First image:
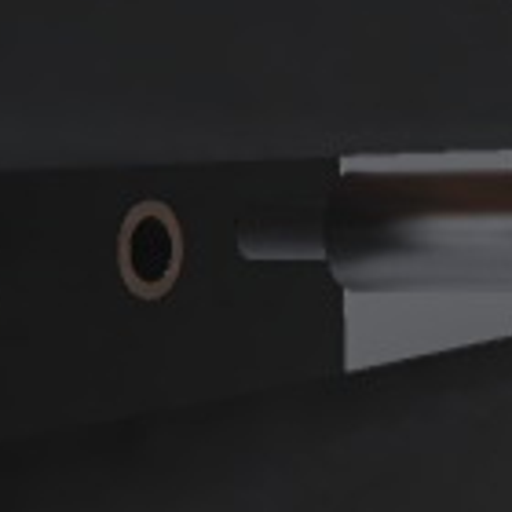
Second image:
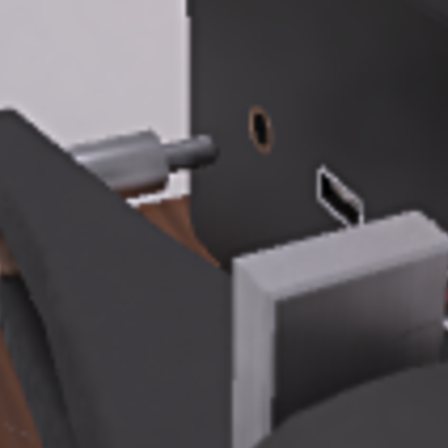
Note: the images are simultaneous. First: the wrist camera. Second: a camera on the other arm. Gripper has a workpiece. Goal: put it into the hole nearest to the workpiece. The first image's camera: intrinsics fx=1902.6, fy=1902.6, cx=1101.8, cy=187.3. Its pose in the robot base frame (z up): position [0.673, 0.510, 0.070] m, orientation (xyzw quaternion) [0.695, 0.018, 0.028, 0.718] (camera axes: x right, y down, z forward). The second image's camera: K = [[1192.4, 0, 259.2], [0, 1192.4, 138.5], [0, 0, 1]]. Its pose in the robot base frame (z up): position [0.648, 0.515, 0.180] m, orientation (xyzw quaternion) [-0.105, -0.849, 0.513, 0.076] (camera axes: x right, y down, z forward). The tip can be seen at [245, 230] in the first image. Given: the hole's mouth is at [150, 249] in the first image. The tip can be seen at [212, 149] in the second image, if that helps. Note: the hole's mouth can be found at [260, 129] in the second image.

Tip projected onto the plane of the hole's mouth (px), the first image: [148, 230]
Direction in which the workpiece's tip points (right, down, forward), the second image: [0.89, -0.19, 0.41]
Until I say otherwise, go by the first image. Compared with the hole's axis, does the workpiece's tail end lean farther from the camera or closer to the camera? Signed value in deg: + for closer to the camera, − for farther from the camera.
-1
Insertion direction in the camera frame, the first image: [-0.99, 0.01, 0.15]
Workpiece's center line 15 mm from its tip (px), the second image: [134, 165]
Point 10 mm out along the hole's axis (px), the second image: [211, 140]
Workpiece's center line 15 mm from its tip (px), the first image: [397, 230]
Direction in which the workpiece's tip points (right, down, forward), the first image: [-0.99, 0.01, 0.14]
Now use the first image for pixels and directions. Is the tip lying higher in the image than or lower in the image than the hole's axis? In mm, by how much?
2 mm higher
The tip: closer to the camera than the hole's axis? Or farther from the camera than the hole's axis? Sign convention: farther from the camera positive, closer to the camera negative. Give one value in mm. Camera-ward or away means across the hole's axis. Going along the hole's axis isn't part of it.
0
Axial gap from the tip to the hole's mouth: 10 mm
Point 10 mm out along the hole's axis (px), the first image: [249, 249]
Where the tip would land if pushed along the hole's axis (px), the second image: [261, 138]
